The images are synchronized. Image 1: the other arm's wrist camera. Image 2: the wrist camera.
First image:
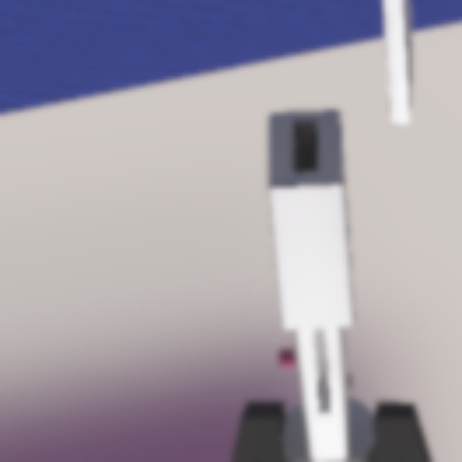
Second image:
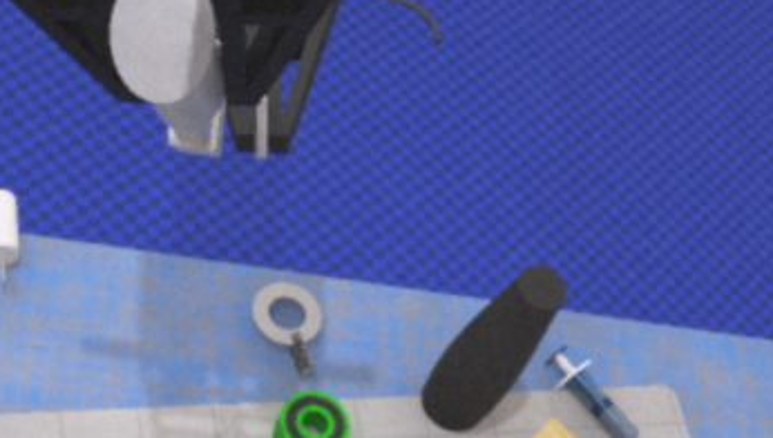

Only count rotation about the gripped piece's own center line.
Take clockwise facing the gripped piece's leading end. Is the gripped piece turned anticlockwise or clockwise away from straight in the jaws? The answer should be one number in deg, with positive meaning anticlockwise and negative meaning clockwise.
6
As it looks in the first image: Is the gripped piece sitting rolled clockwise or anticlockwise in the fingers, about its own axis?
Anticlockwise
